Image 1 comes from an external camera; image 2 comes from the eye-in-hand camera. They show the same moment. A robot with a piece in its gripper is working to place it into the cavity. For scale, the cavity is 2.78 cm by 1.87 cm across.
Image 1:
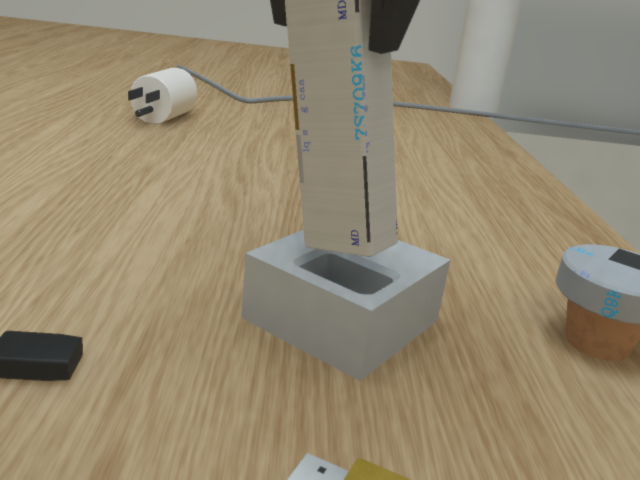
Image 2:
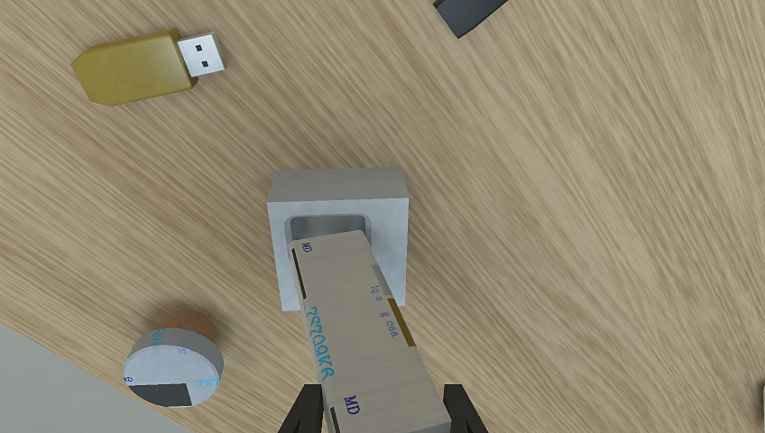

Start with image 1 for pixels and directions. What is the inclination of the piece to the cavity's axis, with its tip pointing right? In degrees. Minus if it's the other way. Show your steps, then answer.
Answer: Tip at (351, 244)
50 mm back along its center line: (341, 86)
If it were straight, that would be at (372, 89)
The difference has a component of 31.5 px left
At about 3.37 px/mm, that's 31.5 / 3.37 = 9.3 mm
Its rear end leans asin(9.3 / 50) = 11° that way, so its tip points right
Answer: 11
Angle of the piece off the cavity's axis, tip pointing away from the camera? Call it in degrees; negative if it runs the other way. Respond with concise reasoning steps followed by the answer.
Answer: If it were straight, the piece would be seen about 66° from end-on
It's seen about 73° from end-on
Its rear end leans 73 - 66 = 7° farther from the camera, so its tip points closer to the camera
Answer: -7
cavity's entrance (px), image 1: (346, 268)
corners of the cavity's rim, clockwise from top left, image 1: (296, 262), (329, 246), (397, 274), (366, 293)
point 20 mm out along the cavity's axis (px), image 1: (354, 212)
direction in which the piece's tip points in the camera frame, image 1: [0.07, 0.96, 0.28]
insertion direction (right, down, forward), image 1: [-0.11, 0.91, 0.41]
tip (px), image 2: (328, 254)
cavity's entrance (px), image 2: (328, 240)
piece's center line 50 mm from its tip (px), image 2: (363, 357)
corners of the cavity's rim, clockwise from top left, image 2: (288, 220), (365, 217), (366, 258), (293, 261)
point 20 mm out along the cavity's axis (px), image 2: (327, 273)
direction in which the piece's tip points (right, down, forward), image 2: [-0.29, -0.52, 0.80]
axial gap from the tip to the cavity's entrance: 8.5 mm
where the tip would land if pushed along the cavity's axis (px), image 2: (328, 241)
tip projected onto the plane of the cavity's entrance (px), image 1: (347, 268)
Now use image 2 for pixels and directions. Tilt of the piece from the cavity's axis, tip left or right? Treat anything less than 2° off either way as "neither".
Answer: left
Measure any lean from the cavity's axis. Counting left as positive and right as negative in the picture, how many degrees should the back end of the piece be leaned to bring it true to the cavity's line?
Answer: 13°
